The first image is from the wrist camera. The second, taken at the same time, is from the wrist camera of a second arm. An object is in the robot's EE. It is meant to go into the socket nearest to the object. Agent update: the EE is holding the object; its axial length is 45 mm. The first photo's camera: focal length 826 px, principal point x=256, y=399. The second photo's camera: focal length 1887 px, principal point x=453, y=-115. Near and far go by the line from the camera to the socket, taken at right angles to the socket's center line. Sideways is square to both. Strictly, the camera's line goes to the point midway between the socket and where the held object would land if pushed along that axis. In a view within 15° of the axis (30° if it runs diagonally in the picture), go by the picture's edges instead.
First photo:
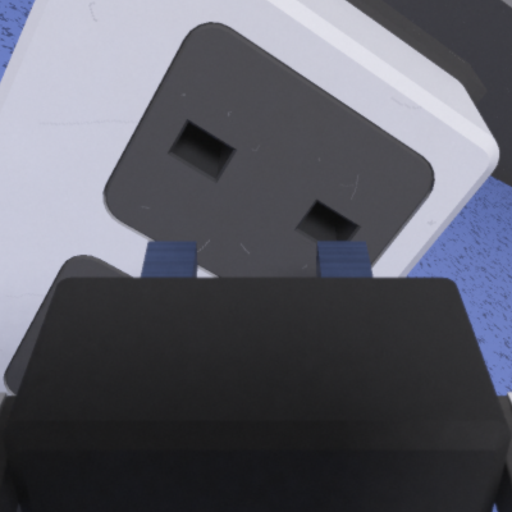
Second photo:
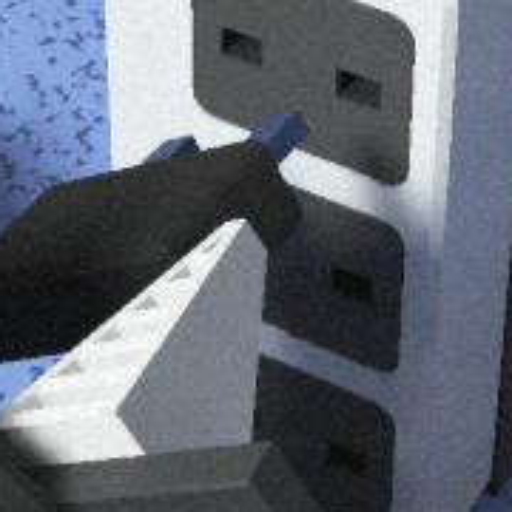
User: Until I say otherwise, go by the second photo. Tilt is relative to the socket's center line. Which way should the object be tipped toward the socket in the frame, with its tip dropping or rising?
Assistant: dropping
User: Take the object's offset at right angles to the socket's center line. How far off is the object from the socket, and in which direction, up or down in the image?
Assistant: 0.9 mm down
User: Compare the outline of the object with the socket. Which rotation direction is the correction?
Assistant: Clockwise
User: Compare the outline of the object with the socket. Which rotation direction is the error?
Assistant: Counterclockwise
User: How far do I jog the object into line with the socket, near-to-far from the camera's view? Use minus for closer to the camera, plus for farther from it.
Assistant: -1.3 mm
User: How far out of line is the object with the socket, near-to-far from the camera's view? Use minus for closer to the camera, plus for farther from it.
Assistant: +1.3 mm
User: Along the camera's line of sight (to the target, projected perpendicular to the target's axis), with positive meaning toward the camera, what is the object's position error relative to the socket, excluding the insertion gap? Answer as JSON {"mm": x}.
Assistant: {"mm": -1.3}
